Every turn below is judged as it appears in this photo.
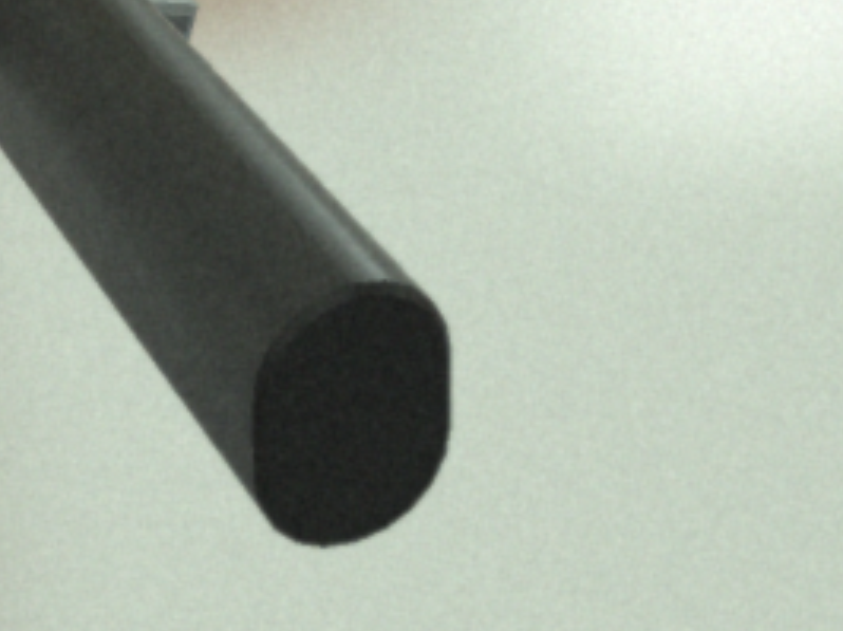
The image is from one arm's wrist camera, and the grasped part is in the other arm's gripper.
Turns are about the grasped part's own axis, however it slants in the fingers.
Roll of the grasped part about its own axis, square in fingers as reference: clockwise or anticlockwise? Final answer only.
anticlockwise
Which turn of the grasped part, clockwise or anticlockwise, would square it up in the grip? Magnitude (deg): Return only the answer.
18 degrees clockwise
